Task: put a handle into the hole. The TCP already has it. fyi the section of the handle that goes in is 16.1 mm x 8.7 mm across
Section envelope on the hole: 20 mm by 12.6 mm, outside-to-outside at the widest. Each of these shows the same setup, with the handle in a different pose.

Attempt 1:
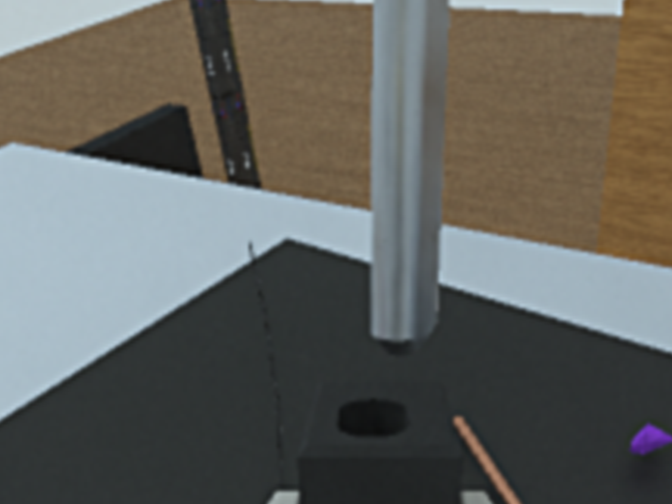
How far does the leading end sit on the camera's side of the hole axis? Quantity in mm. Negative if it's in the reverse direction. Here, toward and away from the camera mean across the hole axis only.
-5
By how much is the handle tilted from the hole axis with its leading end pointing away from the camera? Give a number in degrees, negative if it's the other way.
+5.5
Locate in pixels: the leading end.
(404, 346)
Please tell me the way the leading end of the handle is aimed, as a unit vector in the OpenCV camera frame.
[-0.01, 0.92, 0.39]

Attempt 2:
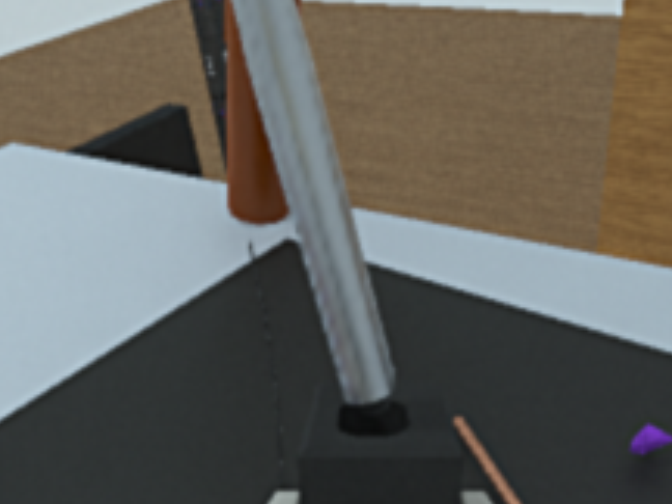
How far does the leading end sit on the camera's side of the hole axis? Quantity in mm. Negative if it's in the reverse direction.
-1
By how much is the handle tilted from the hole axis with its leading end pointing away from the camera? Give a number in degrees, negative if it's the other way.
+6.2
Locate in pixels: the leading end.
(374, 402)
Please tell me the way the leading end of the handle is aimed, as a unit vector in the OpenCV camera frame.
[0.24, 0.89, 0.39]

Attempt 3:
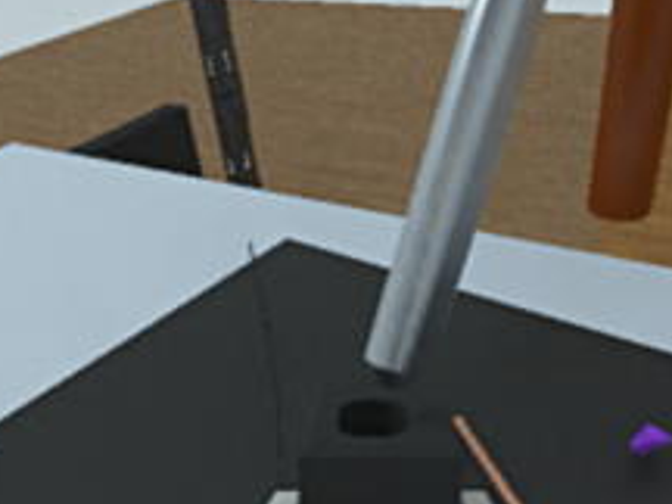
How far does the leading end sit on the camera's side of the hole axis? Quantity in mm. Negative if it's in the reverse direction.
0
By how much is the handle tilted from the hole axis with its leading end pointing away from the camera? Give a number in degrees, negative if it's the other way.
-0.7
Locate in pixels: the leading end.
(393, 382)
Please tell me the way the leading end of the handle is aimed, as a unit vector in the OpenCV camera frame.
[-0.28, 0.92, 0.27]

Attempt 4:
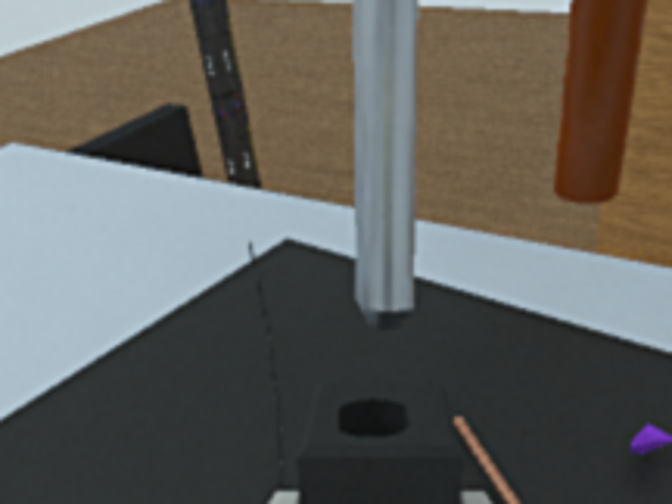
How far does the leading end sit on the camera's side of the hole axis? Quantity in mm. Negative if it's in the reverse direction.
-2
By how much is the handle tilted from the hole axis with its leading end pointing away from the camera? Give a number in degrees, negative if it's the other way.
0.0
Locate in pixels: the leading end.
(384, 323)
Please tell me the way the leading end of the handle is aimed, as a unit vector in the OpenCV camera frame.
[0.00, 0.96, 0.29]

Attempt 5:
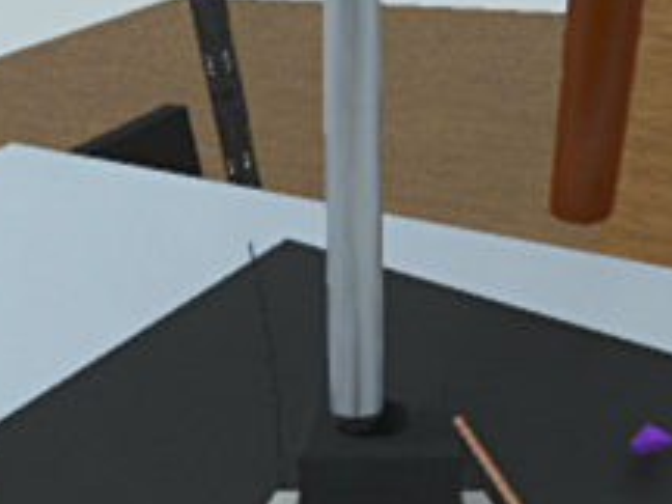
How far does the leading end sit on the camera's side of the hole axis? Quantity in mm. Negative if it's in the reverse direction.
+5
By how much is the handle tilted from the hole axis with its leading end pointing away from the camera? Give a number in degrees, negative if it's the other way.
0.0
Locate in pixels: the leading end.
(357, 422)
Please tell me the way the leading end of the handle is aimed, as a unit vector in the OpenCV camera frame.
[0.00, 0.96, 0.29]

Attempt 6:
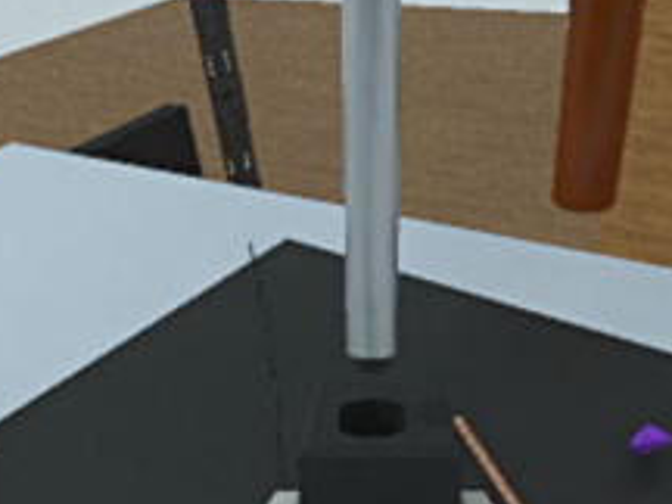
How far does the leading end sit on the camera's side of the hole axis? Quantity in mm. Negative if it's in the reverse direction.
0
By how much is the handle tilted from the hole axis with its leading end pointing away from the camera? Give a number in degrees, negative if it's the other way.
0.0
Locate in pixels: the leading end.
(372, 367)
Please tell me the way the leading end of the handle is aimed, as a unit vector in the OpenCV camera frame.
[0.00, 0.96, 0.29]

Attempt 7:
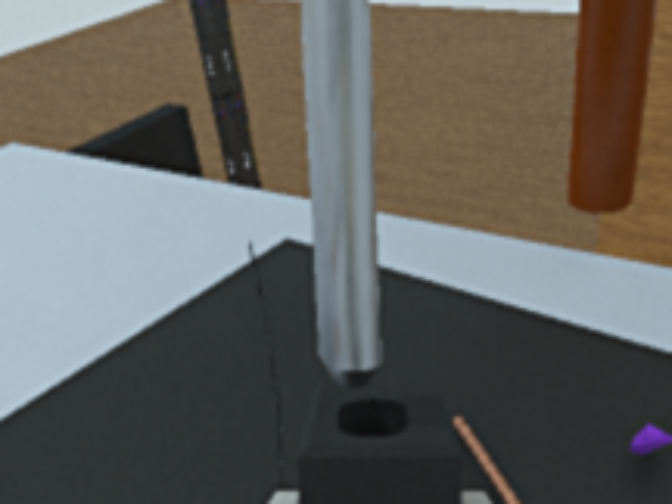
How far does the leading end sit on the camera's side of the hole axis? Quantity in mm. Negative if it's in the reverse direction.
-2
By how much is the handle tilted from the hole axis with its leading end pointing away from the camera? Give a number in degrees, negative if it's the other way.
-0.3
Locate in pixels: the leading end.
(350, 379)
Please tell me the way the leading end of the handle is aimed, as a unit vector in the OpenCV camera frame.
[0.03, 0.96, 0.29]

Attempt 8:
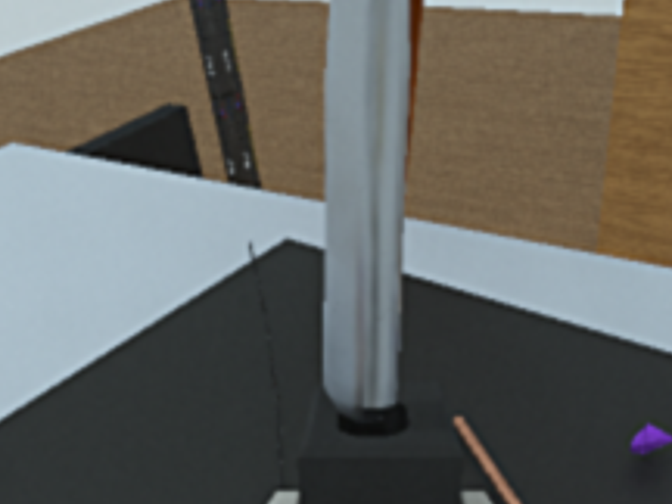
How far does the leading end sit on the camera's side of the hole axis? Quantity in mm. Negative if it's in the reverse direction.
0
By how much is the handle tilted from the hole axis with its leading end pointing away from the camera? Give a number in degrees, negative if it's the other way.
+1.6
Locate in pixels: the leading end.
(359, 413)
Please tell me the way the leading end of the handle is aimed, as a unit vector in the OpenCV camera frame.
[-0.03, 0.95, 0.32]
